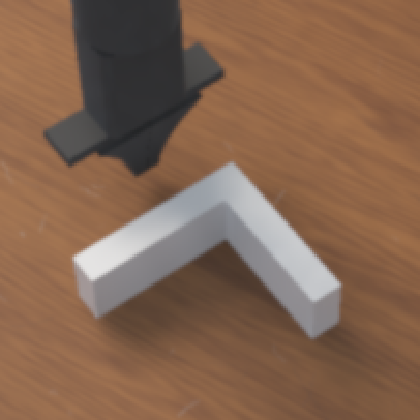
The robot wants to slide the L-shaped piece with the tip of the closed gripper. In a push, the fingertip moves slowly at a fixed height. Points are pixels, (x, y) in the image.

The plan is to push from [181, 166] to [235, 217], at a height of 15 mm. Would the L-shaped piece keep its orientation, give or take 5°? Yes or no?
No
